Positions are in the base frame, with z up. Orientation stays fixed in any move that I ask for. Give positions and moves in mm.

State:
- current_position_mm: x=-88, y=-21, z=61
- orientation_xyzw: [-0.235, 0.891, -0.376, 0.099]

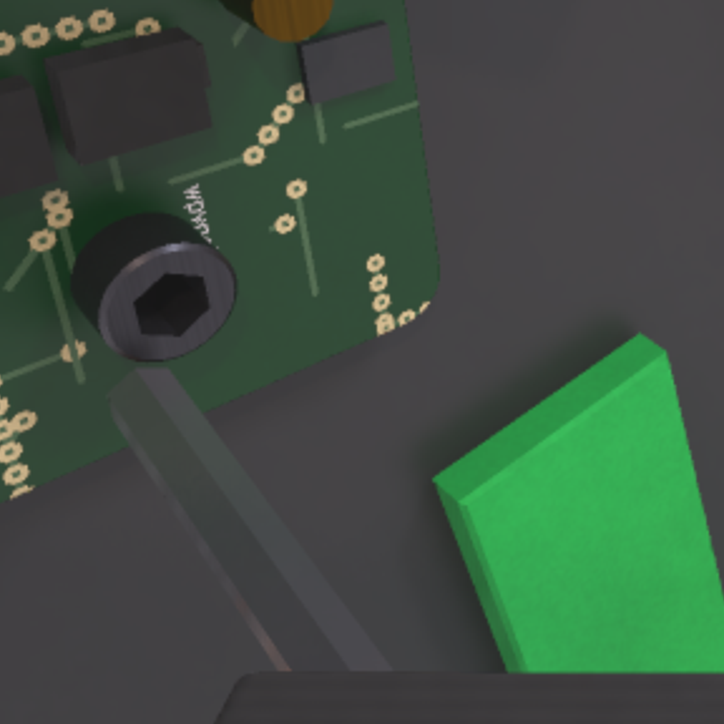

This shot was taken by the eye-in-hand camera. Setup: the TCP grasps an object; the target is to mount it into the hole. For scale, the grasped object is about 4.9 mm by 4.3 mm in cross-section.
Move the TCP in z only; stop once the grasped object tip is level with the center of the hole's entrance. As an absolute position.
x=-88, y=-21, z=59
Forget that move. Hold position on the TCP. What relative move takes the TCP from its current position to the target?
x=0, y=0, z=0
